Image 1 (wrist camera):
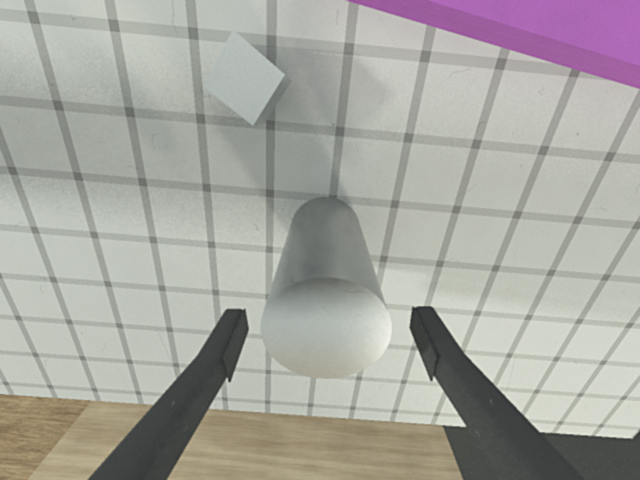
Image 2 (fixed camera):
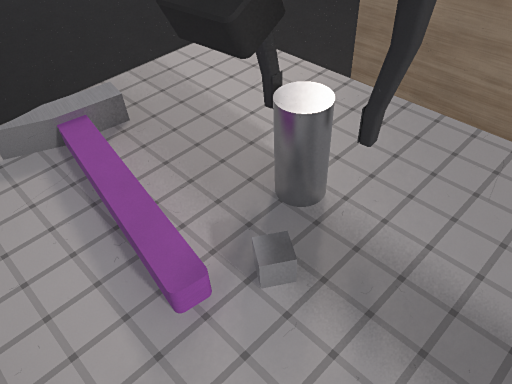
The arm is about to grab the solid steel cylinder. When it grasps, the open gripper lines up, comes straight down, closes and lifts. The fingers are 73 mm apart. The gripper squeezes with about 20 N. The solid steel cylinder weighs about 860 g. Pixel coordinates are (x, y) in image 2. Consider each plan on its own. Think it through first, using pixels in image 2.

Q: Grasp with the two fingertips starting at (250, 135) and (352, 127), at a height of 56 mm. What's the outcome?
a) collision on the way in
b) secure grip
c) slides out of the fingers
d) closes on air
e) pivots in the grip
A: Way in: clear.
The fingers overlap it by 28 mm from their tips.
Width at the pads: 40 mm
Once gripped, the pads press on it head-on.
Weight: about 860 g
Center of mass: (301, 147), 1 mm horizontally from the middle of where it's gripped
The pads can hold that.
Answer: b

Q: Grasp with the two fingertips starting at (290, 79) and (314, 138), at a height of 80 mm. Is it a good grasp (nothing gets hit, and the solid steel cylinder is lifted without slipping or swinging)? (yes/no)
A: Way in: clear.
The fingers overlap it by 4 mm from their tips.
Width at the pads: 40 mm
Once gripped, the pads press on it head-on.
Weight: about 860 g
Center of mass: (301, 147), 2 mm horizontally from the middle of where it's gripped
The pads can hold that.
Answer: yes

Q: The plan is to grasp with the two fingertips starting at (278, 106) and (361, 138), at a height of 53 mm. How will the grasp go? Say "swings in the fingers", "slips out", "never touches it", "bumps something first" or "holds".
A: Way in: clear.
The fingers overlap it by 32 mm from their tips.
They meet a corner or a slope.
That's too steep for friction to hold.
Answer: slips out

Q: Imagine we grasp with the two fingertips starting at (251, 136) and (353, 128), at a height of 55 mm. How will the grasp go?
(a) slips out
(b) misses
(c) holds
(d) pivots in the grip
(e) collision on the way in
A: Way in: clear.
The fingers overlap it by 29 mm from their tips.
Width at the pads: 40 mm
Once gripped, the pads press on it head-on.
Weight: about 860 g
Center of mass: (301, 147), 1 mm horizontally from the middle of where it's gripped
The pads can hold that.
Answer: c

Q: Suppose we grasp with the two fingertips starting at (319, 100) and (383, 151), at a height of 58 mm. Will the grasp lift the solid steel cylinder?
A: Way in: clear.
Between the pads: nothing. They close 5 mm to the side of it.
Answer: No.

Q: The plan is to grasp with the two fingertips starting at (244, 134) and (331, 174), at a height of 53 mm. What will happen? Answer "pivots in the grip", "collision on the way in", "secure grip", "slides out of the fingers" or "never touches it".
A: Way in: clear.
The fingers overlap it by 31 mm from their tips.
They meet a corner or a slope.
That's too steep for friction to hold.
Answer: slides out of the fingers

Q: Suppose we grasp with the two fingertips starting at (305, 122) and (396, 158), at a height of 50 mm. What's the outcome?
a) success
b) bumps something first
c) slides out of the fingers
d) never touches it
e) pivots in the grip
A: Way in: a finger hits the solid steel cylinder at (306, 82).
Answer: b

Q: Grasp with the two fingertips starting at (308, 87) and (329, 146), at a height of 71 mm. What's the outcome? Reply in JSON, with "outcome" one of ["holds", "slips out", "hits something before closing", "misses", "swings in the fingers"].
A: Way in: clear.
The fingers overlap it by 13 mm from their tips.
Width at the pads: 40 mm
Once gripped, the pads press on it about 10° from head-on.
Weight: about 860 g
Center of mass: (301, 147), 10 mm horizontally from the middle of where it's gripped
The pads can hold that.
Answer: {"outcome": "holds"}
